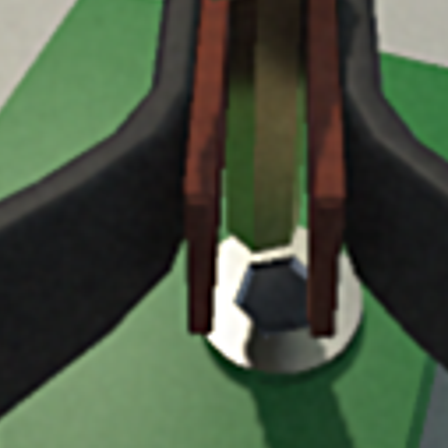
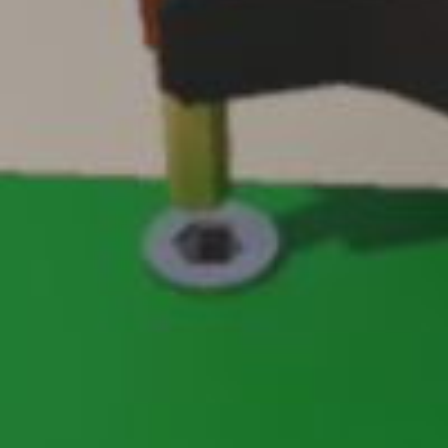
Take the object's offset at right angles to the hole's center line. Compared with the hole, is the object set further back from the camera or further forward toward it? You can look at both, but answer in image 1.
Further back

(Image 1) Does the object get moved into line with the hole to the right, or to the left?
right

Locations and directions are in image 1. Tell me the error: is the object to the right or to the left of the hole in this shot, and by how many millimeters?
To the left, 2 millimeters

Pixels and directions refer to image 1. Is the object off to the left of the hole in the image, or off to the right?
It's off to the left.
